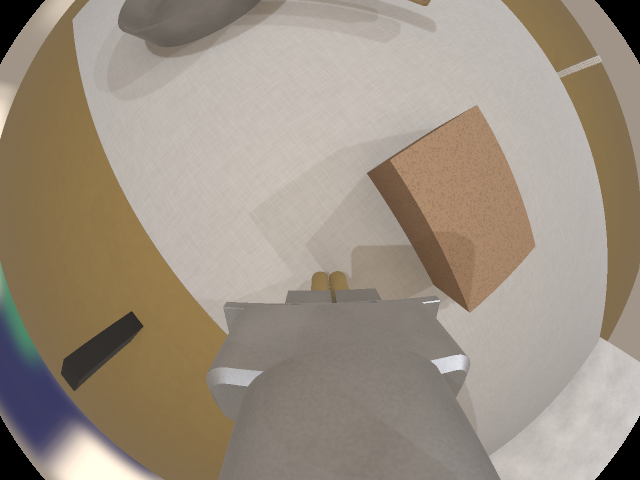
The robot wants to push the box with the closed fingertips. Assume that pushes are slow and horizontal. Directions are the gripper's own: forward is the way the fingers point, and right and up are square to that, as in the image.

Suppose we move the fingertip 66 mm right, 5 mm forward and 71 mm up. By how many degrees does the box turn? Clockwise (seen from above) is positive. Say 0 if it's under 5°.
39
